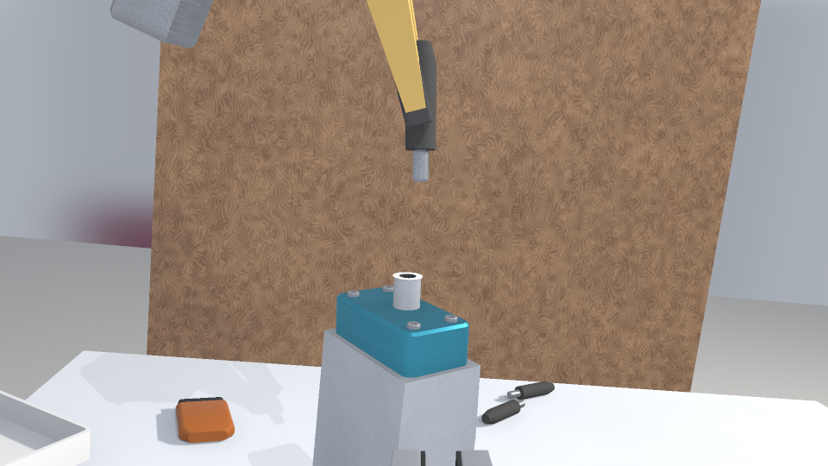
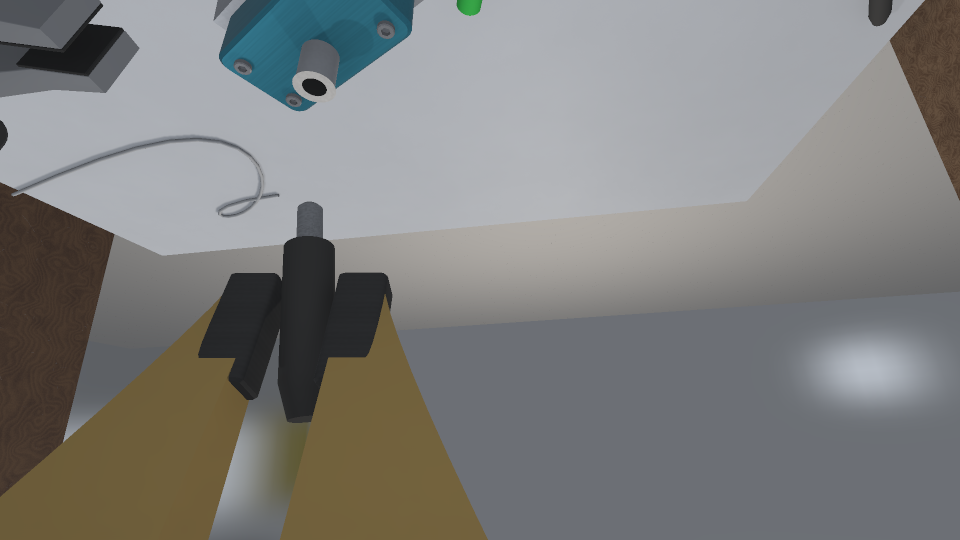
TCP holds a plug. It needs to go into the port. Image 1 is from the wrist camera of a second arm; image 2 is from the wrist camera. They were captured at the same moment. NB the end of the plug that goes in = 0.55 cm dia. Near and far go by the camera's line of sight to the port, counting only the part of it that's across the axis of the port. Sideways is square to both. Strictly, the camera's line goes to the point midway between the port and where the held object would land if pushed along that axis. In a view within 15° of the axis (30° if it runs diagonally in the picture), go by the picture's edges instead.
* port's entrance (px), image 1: (407, 275)
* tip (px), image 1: (420, 181)
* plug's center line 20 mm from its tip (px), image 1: (420, 123)
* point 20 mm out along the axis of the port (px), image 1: (410, 219)
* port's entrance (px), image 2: (314, 87)
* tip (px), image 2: (310, 206)
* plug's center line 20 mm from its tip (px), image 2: (308, 285)
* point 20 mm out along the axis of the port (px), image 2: (302, 152)
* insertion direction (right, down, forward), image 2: [0.00, -0.92, 0.39]
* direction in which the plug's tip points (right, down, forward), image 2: [-0.14, -0.89, 0.43]
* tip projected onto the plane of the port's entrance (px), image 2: (329, 95)
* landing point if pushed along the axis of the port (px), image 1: (416, 274)
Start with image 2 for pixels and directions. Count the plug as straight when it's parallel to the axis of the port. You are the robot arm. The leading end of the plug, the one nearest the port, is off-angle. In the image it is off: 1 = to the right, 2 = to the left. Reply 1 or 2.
2
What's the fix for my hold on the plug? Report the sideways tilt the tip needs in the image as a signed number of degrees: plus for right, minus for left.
7°
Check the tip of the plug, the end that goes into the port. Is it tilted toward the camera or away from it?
Away from it
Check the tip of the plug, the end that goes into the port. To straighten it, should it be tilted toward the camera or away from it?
Toward the camera
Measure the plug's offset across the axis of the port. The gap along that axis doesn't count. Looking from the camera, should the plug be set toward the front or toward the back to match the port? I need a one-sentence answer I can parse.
It should be set toward the front.
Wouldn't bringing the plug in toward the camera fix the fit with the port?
Yes
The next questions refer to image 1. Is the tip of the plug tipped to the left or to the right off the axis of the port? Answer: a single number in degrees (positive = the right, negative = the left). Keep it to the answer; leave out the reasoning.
2
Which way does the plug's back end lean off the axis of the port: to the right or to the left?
left
